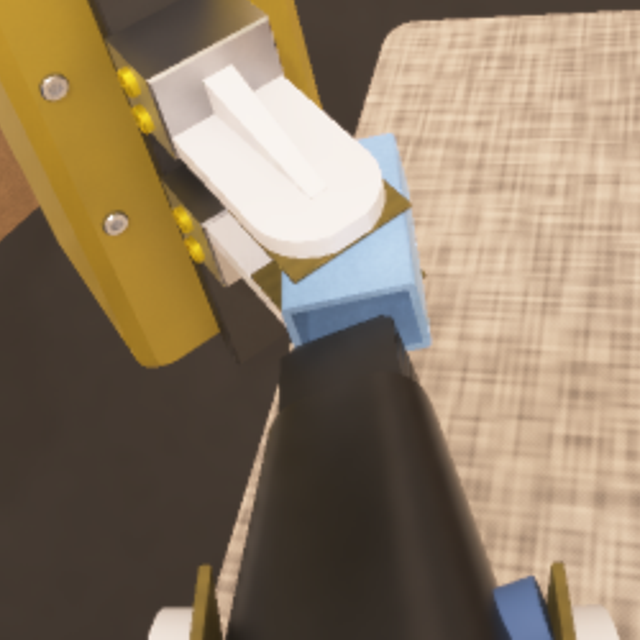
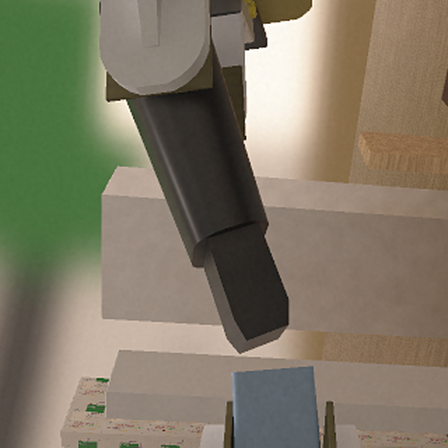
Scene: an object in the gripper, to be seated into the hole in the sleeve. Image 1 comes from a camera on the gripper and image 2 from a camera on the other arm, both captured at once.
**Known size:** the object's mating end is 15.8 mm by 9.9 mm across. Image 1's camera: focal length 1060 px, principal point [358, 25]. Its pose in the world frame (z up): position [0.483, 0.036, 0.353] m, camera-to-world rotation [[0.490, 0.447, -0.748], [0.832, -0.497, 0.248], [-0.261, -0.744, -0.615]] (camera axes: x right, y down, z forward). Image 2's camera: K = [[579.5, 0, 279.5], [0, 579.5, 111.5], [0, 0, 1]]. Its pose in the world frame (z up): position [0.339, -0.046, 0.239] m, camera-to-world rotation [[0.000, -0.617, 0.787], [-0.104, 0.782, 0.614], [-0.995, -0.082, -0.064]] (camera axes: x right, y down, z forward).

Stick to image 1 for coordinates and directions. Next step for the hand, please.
Swing the object's rear end 17 deg away from the camera, pivoting on its leading end. Roll it 7 deg clockwise, as seen from its rear end. Move the object 1.5 mm right and 0.8 mm away from the camera. Then guide it straight in.

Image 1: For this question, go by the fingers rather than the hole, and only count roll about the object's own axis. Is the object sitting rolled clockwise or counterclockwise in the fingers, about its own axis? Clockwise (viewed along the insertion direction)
counterclockwise

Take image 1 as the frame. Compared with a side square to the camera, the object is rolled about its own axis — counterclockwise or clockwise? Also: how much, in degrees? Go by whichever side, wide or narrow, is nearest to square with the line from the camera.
counterclockwise, 18 deg
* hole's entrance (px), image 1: [357, 328]
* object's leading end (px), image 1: [348, 354]
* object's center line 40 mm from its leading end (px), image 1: [364, 574]
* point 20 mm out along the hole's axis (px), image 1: [367, 451]
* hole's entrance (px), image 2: [271, 371]
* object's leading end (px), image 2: [263, 340]
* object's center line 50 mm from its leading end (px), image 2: [181, 109]
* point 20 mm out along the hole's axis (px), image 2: [264, 256]
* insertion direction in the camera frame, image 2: [0.07, 0.89, -0.44]
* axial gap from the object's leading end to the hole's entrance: 5.2 mm
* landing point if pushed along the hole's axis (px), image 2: [265, 371]
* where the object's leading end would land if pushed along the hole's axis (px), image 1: [346, 325]

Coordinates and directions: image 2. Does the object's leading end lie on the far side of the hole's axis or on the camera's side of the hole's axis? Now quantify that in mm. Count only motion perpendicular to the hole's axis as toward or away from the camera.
camera's side, 1.4 mm

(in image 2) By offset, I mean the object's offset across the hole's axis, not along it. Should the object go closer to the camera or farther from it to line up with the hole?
Farther

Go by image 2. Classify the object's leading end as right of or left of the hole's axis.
left
